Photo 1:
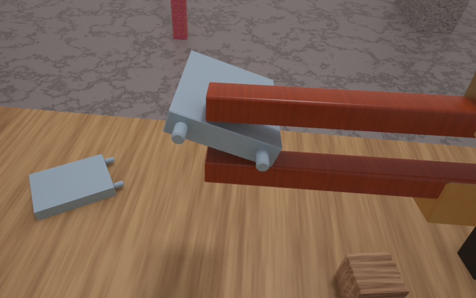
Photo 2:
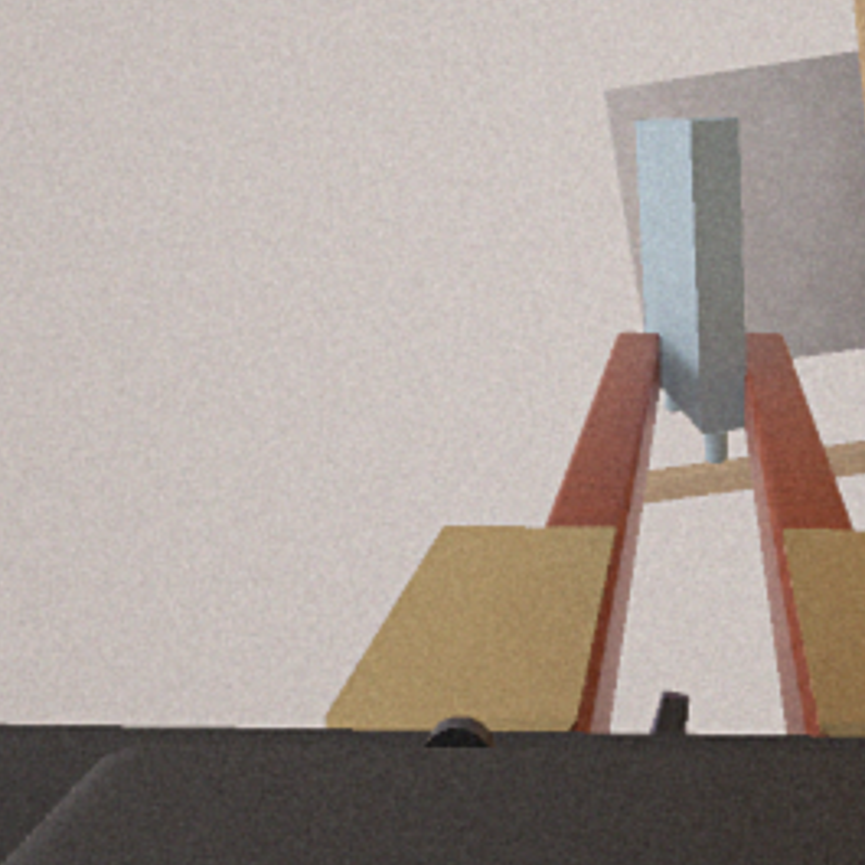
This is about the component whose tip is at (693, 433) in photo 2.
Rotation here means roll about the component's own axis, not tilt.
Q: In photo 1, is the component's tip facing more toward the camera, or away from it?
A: toward

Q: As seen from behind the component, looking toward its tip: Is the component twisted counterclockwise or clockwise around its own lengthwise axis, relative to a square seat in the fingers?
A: counterclockwise

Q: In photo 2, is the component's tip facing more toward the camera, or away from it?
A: away

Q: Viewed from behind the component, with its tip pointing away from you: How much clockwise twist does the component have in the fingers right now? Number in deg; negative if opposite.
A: -18
